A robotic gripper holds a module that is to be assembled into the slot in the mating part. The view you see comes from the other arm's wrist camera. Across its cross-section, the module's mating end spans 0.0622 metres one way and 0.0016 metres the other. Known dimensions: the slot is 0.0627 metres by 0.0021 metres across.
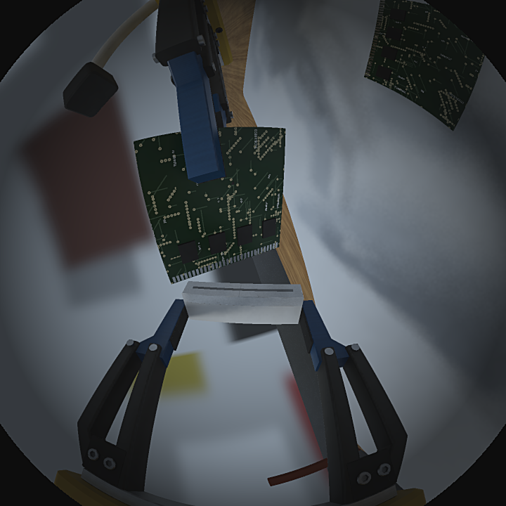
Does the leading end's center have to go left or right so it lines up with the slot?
right

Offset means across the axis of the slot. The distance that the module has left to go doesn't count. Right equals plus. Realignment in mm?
6 mm

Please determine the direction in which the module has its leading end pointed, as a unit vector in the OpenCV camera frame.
[0.01, 0.81, 0.59]

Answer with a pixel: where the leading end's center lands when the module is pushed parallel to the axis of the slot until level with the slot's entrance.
(231, 296)

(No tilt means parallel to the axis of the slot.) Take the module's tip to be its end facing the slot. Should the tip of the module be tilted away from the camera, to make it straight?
No

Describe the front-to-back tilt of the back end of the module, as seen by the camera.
Leaning toward the camera

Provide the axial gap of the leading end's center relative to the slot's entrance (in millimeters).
23 mm

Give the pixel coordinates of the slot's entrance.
(241, 289)

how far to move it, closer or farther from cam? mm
farther, 6 mm

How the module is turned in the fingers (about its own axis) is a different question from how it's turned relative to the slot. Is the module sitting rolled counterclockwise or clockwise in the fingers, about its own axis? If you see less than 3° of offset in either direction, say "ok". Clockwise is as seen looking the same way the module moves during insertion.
counterclockwise

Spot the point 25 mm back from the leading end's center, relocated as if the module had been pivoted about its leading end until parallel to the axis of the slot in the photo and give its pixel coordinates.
(225, 216)

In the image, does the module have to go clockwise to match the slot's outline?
Yes.

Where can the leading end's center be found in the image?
(229, 263)

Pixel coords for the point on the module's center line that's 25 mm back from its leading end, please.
(224, 219)
